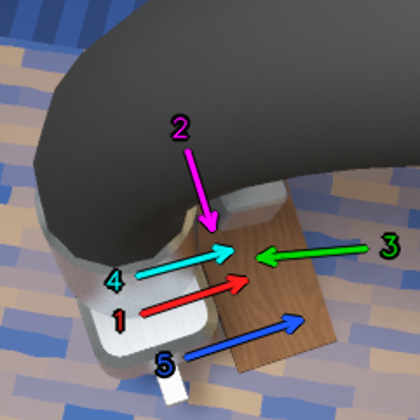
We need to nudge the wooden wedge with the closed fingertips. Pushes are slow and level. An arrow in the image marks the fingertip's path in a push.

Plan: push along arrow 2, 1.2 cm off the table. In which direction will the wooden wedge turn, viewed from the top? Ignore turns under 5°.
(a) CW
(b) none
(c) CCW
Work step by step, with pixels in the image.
The push goes from [187, 151] to [212, 229].
In the image, it goes mostly down.
The center of mass is at [253, 257].
The push's line passes left of the center of mass.
Pushing down, left of the center of mass, turns it counterclockwise.
Answer: c
